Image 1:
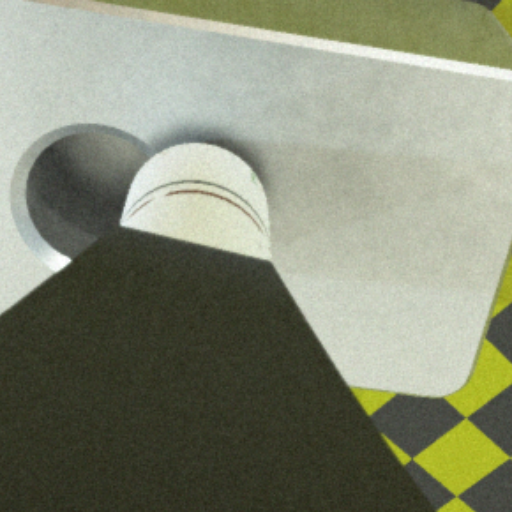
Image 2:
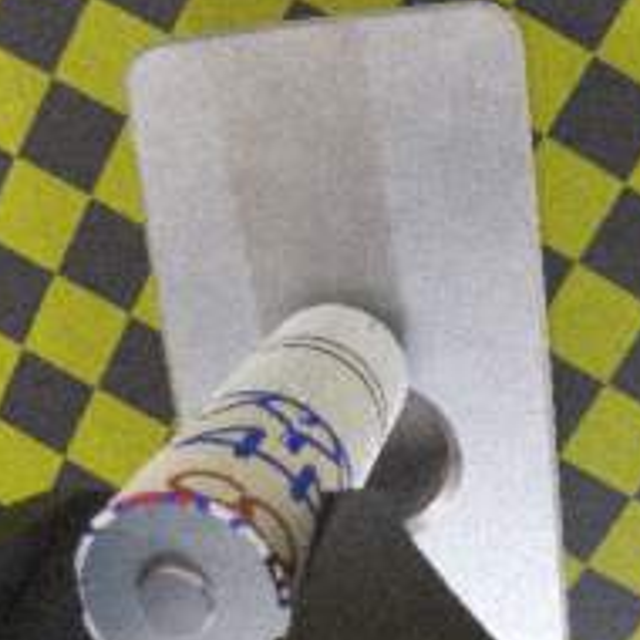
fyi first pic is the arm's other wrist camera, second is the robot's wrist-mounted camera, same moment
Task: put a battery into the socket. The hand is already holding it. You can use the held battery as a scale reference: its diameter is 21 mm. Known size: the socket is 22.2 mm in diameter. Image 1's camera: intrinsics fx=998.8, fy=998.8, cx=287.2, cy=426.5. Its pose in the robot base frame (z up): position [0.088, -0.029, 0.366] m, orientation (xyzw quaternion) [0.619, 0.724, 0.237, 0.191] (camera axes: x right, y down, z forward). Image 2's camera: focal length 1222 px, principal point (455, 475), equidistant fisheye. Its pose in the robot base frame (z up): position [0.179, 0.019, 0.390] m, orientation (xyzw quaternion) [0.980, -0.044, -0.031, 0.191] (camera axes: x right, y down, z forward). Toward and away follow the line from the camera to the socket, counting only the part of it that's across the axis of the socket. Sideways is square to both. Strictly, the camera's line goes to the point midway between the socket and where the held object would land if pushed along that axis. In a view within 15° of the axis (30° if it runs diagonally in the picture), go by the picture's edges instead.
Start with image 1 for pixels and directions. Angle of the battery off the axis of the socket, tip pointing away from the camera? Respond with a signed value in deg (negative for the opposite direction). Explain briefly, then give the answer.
If it were straight, the battery would be seen about 24° from end-on
It's seen about 20° from end-on
Its back end leans 24 - 20 = 4° nearer to the camera, so its tip points further from the camera
Answer: 4
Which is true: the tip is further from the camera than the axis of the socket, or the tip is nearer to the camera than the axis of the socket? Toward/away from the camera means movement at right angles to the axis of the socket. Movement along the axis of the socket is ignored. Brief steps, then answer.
Image 1: tip at (197, 212), socket at (96, 207)
Image 2: tip at (335, 375), socket at (375, 463)
Let g be the gap along the axis, d the offset away from image 1's camera, and s the offset to the right in image 1
s ≈ 14.8 mm
In image 1 it looks -4.8 mm out along the axis: 0.42 g + 0.9 d - 0.1 s = -4.8
In image 2 it looks -10.5 mm out along the axis: 0.38 g - 0.22 d - 0.9 s = -10.5
Solving: g = 4.2 mm, d = -5.6 mm
Answer: Nearer
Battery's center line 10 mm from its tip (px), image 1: (195, 236)
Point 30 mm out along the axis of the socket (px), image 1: (63, 301)
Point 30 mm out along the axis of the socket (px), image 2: (350, 550)
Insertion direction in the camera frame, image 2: [0.04, -0.38, 0.93]
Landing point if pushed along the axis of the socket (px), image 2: (339, 367)
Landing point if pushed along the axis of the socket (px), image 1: (199, 201)
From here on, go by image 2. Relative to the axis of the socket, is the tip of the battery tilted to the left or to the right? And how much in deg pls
4 degrees right
